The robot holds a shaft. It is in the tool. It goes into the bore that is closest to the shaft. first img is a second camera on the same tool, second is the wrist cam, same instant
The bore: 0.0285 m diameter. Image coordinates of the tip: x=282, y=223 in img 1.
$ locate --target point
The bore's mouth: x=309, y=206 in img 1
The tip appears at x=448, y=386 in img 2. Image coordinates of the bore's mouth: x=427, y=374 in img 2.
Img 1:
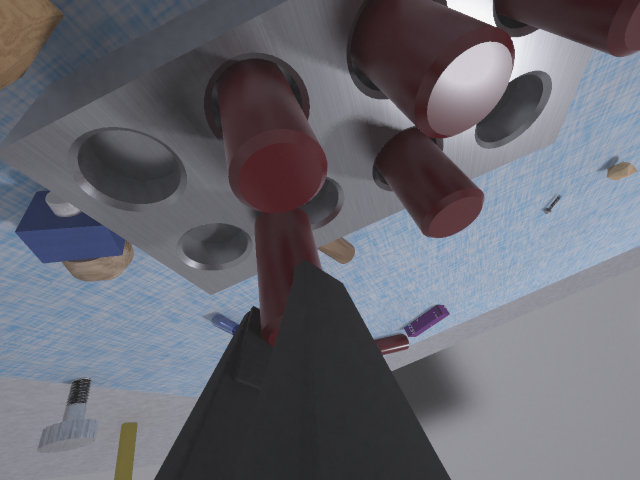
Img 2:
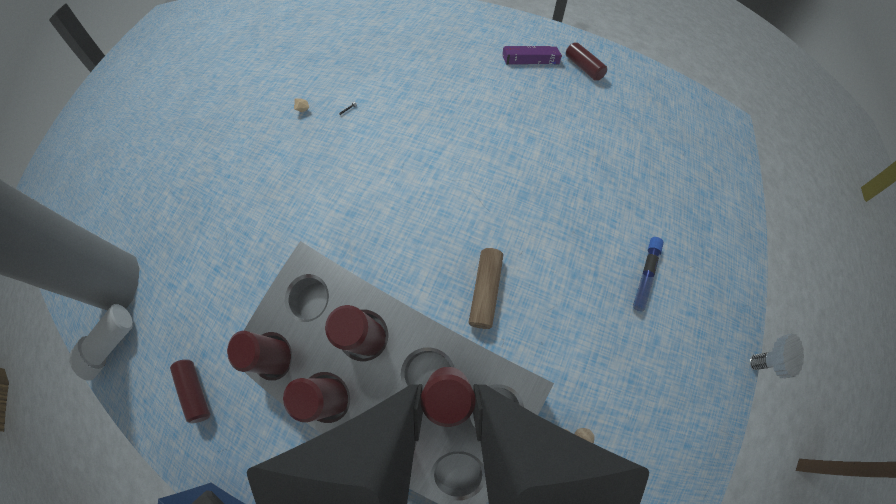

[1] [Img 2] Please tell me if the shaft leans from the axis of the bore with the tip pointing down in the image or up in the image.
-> Up
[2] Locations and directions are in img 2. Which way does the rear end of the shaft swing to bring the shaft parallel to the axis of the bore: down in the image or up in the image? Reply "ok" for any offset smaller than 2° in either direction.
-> Up
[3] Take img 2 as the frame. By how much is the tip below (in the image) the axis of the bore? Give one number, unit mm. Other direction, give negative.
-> +7.2
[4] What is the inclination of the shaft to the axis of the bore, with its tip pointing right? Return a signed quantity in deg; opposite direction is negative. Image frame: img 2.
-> -1
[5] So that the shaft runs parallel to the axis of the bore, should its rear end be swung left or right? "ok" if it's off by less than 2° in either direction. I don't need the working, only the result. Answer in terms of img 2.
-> ok
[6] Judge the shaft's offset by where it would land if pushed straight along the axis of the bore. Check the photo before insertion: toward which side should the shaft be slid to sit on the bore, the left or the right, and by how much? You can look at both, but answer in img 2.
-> The left, 11.8 mm
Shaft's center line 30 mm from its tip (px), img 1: x=291, y=279
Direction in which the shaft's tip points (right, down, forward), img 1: [-0.20, -0.71, 0.67]
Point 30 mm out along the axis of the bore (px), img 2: x=423, y=374
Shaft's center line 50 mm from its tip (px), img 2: x=448, y=401
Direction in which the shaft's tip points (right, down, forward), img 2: [0.00, 0.26, 0.96]
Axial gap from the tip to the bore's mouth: 3.2 mm
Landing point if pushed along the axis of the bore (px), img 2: x=448, y=386
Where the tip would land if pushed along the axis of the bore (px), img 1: x=280, y=218
